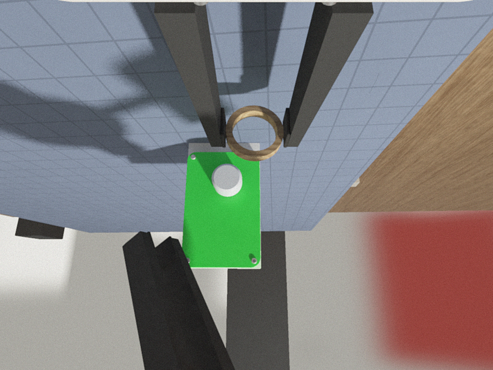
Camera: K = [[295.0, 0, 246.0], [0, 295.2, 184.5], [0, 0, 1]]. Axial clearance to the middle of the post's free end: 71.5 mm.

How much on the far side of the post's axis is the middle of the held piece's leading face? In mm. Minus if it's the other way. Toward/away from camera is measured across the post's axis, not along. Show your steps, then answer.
Leading end at [253, 135], post at [226, 177]
Gap along the axis ≈ 71.5 mm
Pushed straight on, it lands at [251, 172]
Its miss has a component of 2.5 px away from the camera
Scale that way ≈ 1.11 px/mm
Offset = 2.5 / 1.11 = 2.3 mm
Final answer: +2.3

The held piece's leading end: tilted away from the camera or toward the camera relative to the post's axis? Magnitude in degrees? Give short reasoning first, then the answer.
Leading end at [253, 135]
10 mm back along its center line: [255, 127]
If it were straight, that would be at [254, 128]
The difference has a component of 0.6 px away from the camera
At about 1.53 px/mm, that's 0.6 / 1.53 = 0.4 mm
Its tail end leans asin(0.4 / 10) = 2° that way, so its leading end points toward the camera
Final answer: toward, 2°

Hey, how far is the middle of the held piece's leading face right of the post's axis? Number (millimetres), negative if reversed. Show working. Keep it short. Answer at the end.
Leading end at [253, 135], post at [226, 177]
Gap along the axis ≈ 71.5 mm
Pushed straight on, it lands at [251, 172]
Its miss has a component of 25.5 px right
Scale that way ≈ 1.17 px/mm
Offset = 25.5 / 1.17 = 21.8 mm
Final answer: +21.8
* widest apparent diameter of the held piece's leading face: 56 px
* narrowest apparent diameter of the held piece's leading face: 49 px
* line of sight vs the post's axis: 18°
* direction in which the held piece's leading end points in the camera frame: [-0.07, 0.33, 0.94]
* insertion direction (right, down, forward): [0.00, 0.28, 0.96]
